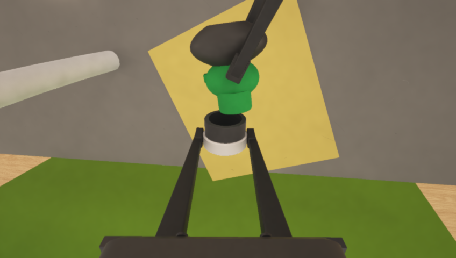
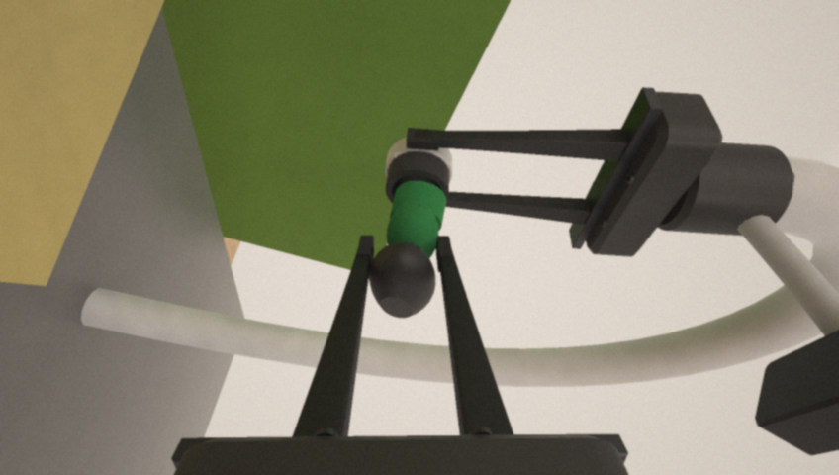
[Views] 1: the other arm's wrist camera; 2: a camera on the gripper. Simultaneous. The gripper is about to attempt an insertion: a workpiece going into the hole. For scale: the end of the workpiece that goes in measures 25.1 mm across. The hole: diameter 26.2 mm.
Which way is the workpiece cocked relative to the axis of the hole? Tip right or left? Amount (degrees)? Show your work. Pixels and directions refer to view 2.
Tip at [421, 196]
50 mm back along its center line: [400, 289]
If it were straight, that would be at [413, 284]
The difference has a component of 12.4 px left
At about 2.33 px/mm, that's 12.4 / 2.33 = 5.3 mm
Its back end leans asin(5.3 / 50) = 6° that way, so its tip points right
Final answer: 6° right
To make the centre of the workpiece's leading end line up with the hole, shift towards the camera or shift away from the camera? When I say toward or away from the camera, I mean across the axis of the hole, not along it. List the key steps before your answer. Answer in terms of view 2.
View 2: tip at [421, 196], hole at [417, 192]
View 1: tip at [235, 109], hole at [225, 118]
Let g be the gap along the axis, d the offset away from view 2's camera, and s the offset to the right in view 2
s ≈ 2.3 mm
In view 2 it looks 1.3 mm out along the axis: 0.74 g + 0.68 d = 1.3
In view 1 it looks 7.7 mm across the axis (right is positive): -1.0 d - 0.04 s = 7.7
Solving: g = 8.9 mm, d = -7.8 mm
Final answer: Away
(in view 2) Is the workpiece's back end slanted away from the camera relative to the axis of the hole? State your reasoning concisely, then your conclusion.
If it were straight, the workpiece would be seen about 48° from end-on
It's seen about 56° from end-on
Its back end leans 56 - 48 = 8° away from the camera, so its tip points towards the camera
Final answer: Yes
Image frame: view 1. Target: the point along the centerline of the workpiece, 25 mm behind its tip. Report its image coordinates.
[231, 75]
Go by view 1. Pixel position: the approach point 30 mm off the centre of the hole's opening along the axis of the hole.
[225, 80]
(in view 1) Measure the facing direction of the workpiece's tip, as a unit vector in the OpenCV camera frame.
[0.12, 0.91, 0.40]
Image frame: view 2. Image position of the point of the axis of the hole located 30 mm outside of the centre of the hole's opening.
[412, 239]
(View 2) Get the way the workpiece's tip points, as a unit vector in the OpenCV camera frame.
[0.18, -0.87, 0.46]
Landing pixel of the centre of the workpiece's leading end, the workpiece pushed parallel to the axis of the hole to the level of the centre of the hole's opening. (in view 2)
[422, 182]
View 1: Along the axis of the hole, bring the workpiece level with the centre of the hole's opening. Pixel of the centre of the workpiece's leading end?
[235, 119]
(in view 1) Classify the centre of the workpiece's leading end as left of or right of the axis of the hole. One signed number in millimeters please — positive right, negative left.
+7.8
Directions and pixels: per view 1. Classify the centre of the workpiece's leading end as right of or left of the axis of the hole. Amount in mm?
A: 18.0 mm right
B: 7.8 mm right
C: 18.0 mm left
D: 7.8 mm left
B
